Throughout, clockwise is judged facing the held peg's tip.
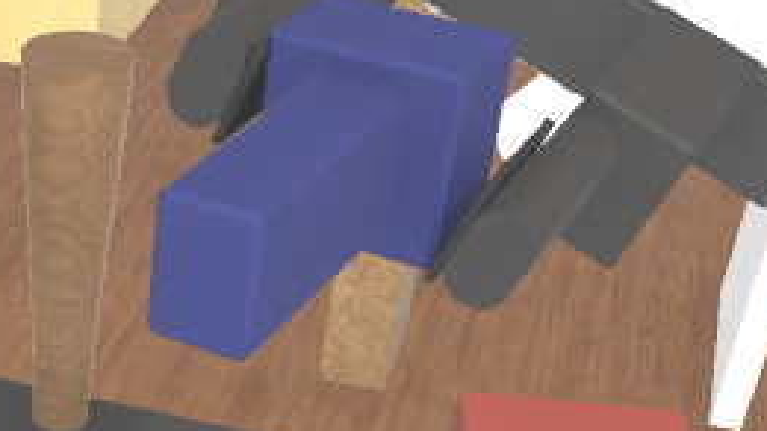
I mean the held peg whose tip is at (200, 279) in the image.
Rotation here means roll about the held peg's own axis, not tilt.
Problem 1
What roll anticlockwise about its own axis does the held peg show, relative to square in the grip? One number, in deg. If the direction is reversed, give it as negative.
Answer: 20
